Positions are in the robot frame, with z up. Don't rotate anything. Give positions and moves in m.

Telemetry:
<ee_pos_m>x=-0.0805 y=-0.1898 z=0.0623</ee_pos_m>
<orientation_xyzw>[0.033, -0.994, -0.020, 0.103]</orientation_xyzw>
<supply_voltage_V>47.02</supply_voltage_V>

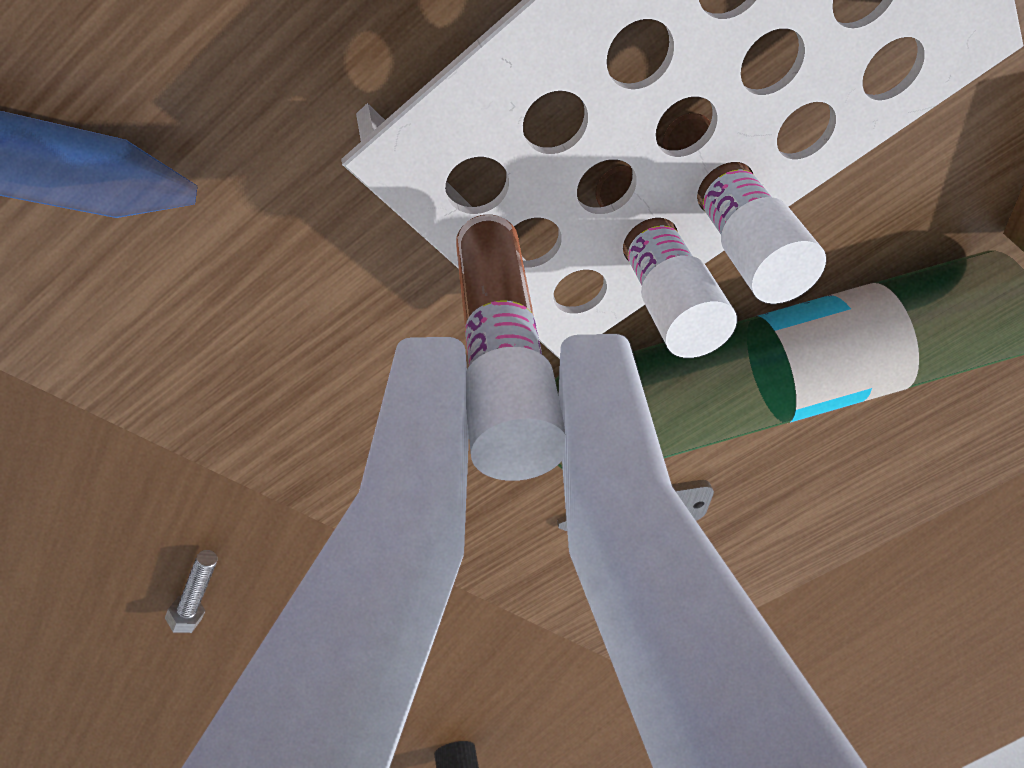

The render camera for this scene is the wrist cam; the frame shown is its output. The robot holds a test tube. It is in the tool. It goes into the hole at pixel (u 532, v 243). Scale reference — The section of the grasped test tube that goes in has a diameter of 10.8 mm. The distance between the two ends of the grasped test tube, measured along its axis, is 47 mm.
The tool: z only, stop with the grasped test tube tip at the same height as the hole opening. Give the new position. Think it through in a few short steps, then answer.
Now at x=-0.0805 y=-0.1898 z=0.0623
Move by x=0.0000 y=0.0000 z=-0.0079
x: -0.0805 + 0.0000 = -0.0805
y: -0.1898 + 0.0000 = -0.1898
z: 0.0623 - 0.0079 = 0.0544
=> x=-0.0805 y=-0.1898 z=0.0544
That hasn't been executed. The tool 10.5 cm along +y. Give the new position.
x=-0.0805 y=-0.0848 z=0.0623
